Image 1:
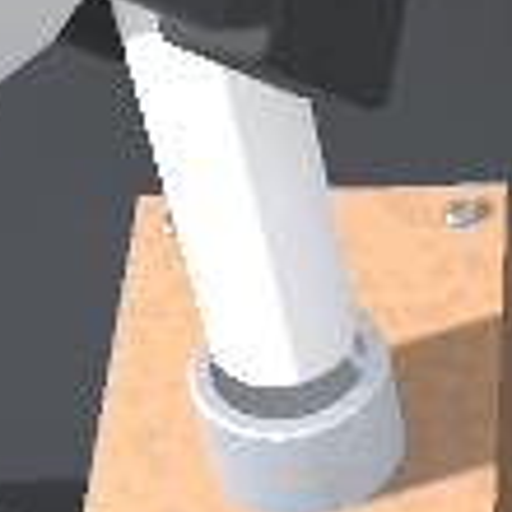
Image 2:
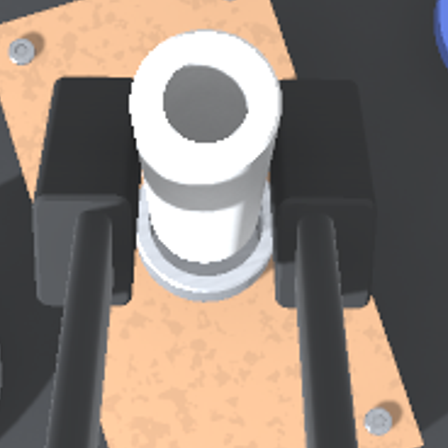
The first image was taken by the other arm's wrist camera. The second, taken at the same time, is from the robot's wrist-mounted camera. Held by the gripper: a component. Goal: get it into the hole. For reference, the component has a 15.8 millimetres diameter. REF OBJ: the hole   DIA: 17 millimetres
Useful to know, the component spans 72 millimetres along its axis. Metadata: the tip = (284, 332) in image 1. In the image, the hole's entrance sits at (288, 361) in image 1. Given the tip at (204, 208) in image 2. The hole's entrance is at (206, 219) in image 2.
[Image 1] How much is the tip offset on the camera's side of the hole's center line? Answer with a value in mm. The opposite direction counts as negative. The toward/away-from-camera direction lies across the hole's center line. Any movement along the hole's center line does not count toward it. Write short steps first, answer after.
Tip at (284, 332), hole at (288, 361)
Gap along the axis ≈ 3.4 mm
Pushed straight in, it lands at (289, 354)
Its miss has a component of 6.9 px away from the camera
Scale that way ≈ 6.62 px/mm
Offset = 6.9 / 6.62 = 1.0 mm
So: -1.0
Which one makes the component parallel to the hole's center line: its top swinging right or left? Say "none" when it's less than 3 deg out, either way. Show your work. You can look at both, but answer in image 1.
Tip at (284, 332)
30 mm back along its center line: (230, 119)
If it were straight, that would be at (232, 119)
The difference has a component of 2.1 px left
At about 10.36 px/mm, that's 2.1 / 10.36 = 0.2 mm
Its top leans asin(0.2 / 30) = 0° that way
So: none
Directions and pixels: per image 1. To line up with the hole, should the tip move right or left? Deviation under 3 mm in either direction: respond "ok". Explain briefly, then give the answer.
Tip at (284, 332), hole at (288, 361)
Gap along the axis ≈ 3.4 mm
Pushed straight in, it lands at (289, 354)
Its miss has a component of 3.0 px right
Scale that way ≈ 9.31 px/mm
Offset = 3.0 / 9.31 = 0.3 mm
So: ok
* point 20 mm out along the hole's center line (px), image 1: (255, 226)
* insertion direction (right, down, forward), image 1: [0.01, 0.60, 0.80]
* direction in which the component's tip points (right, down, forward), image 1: [0.02, 0.60, 0.80]
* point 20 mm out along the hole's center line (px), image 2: (207, 197)
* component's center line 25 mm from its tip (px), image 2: (205, 179)
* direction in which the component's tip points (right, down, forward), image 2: [0.00, 0.19, 0.98]
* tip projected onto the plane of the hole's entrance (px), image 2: (204, 212)
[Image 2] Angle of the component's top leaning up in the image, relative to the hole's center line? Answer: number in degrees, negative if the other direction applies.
0
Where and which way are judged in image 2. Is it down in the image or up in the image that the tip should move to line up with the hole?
down
